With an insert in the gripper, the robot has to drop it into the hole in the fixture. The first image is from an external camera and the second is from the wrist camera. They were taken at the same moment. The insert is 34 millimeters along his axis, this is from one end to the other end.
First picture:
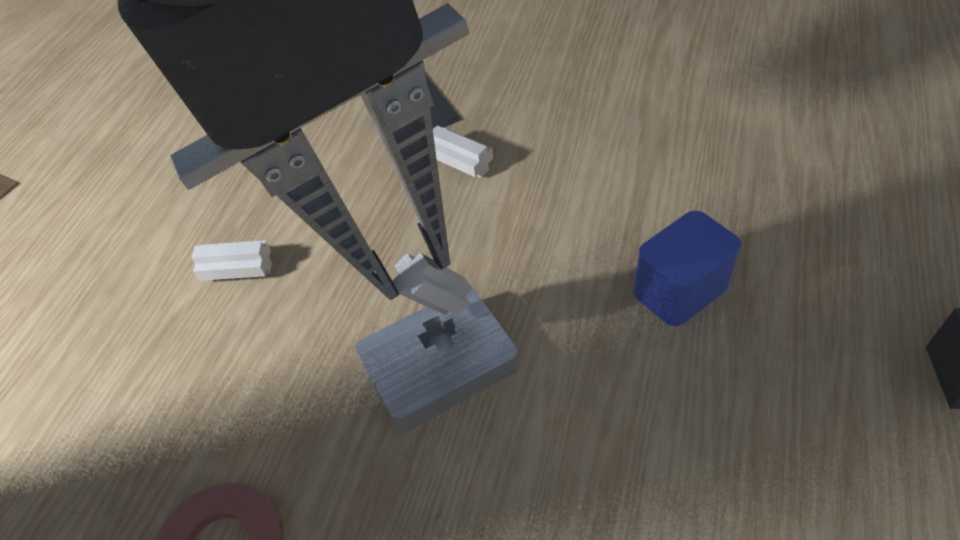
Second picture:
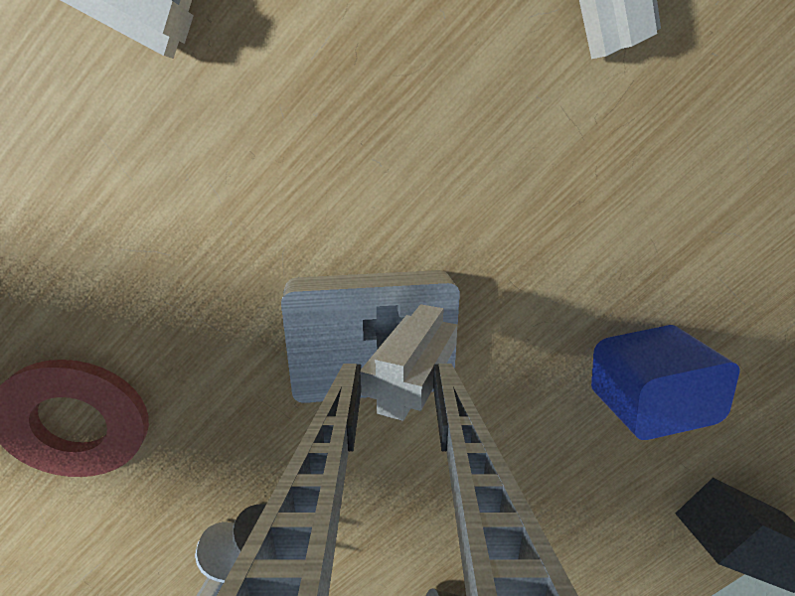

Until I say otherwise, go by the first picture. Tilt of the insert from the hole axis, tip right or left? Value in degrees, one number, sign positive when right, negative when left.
28
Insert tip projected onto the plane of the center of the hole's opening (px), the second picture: (423, 312)
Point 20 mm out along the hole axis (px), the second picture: (396, 358)
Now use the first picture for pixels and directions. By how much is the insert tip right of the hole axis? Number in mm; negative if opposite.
10.4
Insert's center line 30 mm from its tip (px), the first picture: (416, 276)
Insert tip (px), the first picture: (454, 296)
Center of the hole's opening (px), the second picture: (388, 328)
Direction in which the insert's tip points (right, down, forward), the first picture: [0.50, 0.29, 0.81]
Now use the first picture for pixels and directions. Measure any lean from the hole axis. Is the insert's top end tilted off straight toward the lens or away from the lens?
Toward the lens, 12 degrees.
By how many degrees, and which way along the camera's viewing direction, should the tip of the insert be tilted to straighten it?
12° toward the camera
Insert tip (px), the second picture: (431, 330)
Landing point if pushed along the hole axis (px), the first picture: (457, 312)
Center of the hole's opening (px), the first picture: (438, 333)
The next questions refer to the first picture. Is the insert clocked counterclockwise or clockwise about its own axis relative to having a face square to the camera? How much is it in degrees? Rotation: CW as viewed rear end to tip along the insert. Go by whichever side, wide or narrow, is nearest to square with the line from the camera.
Clockwise, 23 deg
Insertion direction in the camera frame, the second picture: [-0.14, -0.40, 0.90]
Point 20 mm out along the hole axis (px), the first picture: (432, 307)
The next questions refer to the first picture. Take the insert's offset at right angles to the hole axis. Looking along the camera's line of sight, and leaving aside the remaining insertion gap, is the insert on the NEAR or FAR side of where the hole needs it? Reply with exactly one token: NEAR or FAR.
FAR
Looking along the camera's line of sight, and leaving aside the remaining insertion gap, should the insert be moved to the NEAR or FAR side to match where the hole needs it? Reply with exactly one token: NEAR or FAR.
NEAR
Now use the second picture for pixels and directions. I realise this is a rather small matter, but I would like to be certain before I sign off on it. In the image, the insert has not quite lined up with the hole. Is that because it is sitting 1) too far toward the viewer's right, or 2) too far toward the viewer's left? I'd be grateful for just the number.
1
